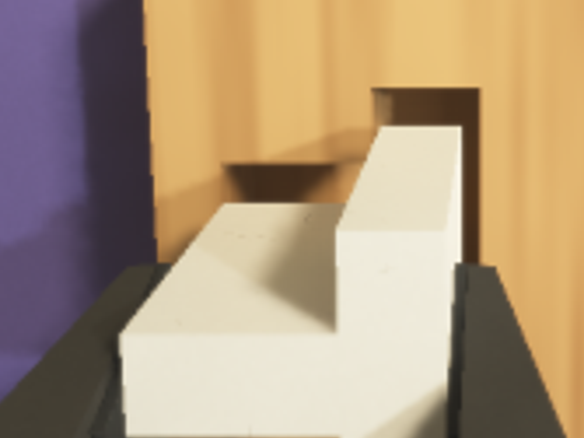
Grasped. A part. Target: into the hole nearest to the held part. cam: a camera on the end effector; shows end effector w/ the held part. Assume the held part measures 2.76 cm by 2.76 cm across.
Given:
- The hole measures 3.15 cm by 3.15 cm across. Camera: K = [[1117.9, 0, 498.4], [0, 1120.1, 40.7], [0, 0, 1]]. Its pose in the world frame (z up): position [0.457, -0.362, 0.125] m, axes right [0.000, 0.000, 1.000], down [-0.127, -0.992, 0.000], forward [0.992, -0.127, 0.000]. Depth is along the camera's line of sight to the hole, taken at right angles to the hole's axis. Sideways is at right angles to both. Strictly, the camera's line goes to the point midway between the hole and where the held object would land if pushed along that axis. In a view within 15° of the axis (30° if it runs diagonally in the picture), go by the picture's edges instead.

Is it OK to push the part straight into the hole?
Yes. It's lined up and straight, so slide it straight in.

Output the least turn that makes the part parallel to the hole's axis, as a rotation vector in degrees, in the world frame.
[0, 0, 0]

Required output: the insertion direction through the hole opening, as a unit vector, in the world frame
[1.00, 0.04, 0.00]

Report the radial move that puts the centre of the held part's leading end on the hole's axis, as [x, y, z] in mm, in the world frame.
[0.0, 1.1, 0.2]

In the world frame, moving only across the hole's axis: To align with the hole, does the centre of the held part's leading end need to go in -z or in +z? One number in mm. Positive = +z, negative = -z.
0.2

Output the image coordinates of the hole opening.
(351, 214)

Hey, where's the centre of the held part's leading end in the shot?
(343, 241)

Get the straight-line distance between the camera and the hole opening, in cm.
14.0 cm

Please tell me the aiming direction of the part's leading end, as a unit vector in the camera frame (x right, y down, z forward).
[0.00, -0.17, 0.99]

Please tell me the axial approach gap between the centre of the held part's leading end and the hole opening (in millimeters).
6.3 mm

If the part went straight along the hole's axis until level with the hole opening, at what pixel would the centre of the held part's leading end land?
(350, 223)

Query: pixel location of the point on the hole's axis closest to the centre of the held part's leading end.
(344, 231)
